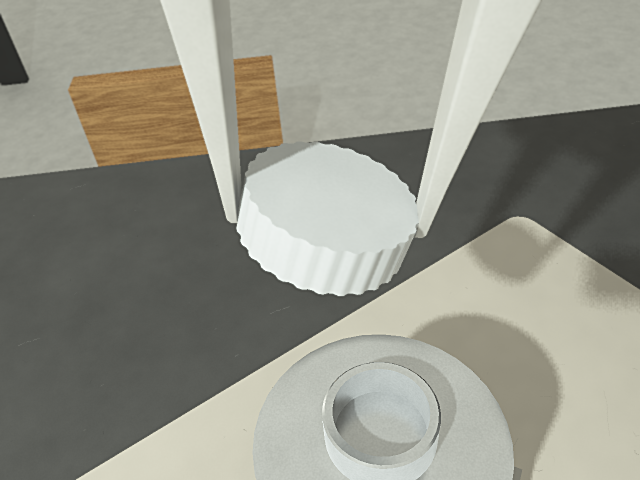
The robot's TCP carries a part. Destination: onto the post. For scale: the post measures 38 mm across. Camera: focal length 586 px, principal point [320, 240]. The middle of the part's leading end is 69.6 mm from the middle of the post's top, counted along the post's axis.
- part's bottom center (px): [321, 233]
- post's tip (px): [381, 410]
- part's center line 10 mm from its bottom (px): [331, 202]
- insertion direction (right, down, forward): [0.06, 0.72, 0.69]
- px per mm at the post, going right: 3.1
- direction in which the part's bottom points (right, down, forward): [-0.24, 0.74, 0.63]
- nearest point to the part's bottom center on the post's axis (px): [383, 257]
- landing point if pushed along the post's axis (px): [334, 386]
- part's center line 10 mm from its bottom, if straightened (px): [318, 202]

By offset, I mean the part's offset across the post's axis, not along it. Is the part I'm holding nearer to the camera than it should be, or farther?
It's farther than it should be.

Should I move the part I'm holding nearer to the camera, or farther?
I should move it nearer.

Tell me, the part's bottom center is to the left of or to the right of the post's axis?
left

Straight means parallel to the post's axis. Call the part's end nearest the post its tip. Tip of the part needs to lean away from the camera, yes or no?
Yes

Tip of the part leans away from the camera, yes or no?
No

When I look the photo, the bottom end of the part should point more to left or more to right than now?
right

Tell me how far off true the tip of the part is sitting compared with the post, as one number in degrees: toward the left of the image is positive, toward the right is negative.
17°
